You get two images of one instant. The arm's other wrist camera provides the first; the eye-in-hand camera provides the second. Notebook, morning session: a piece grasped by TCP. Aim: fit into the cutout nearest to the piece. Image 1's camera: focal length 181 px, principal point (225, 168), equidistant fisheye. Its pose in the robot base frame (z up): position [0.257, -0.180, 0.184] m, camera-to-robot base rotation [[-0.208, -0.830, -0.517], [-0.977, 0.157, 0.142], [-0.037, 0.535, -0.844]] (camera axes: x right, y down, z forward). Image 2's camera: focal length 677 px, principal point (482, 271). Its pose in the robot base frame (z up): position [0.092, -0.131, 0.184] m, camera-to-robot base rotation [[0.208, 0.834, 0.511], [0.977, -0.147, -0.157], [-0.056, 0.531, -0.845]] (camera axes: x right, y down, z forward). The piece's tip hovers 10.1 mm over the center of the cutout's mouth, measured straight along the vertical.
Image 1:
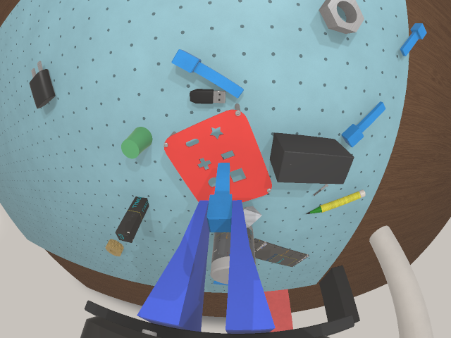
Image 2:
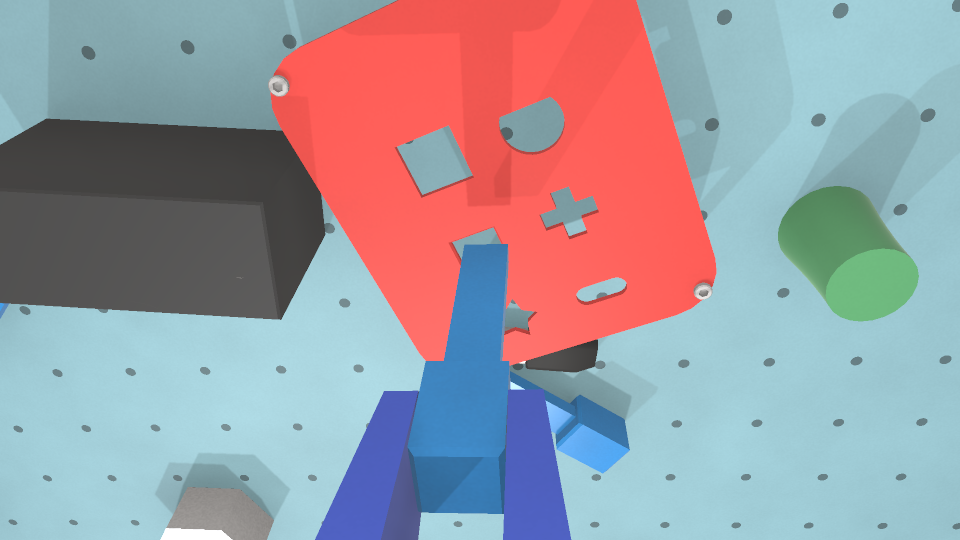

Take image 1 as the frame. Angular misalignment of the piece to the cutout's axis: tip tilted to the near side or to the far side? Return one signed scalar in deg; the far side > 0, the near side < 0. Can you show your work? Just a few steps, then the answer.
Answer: Tip at (224, 164)
50 mm back along its center line: (221, 201)
If it were straight, that would be at (221, 201)
The difference has a component of 0.1 px to the far side
At about 1.04 px/mm, that's 0.1 / 1.04 = 0.1 mm
Its back end leans asin(0.1 / 50) = 0° that way
Final answer: 0
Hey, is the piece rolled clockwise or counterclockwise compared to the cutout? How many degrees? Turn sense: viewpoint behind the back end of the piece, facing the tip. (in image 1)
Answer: 21° clockwise
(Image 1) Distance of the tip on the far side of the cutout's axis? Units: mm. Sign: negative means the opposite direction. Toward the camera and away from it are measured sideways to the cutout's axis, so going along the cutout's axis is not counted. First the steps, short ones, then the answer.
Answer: Image 1: tip at (224, 164), cutout at (227, 155)
Image 2: tip at (486, 252), cutout at (477, 246)
Let g be the gap along the axis, d the offset away from image 1's camera, and s the offset to the right in image 1
s ≈ -2.8 mm
In image 1 it looks 8.7 mm out along the axis: 0.47 g + 0.88 d + 0.01 s = 8.7
In image 2 it looks 1.1 mm out along the axis: 0.5 g - 0.86 d + 0.04 s = 1.1
Solving: g = 10.2 mm, d = 4.5 mm
Final answer: 4.5
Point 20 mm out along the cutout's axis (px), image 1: (227, 166)
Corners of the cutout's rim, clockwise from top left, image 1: (220, 154), (232, 150), (234, 156), (223, 160)
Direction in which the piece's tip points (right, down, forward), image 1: [0.03, -0.54, 0.84]
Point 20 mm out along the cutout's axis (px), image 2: (471, 288)
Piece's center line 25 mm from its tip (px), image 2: (479, 310)
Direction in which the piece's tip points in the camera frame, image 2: [0.07, -0.53, 0.85]
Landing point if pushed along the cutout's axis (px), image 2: (488, 232)
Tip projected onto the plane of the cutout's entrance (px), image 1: (224, 159)
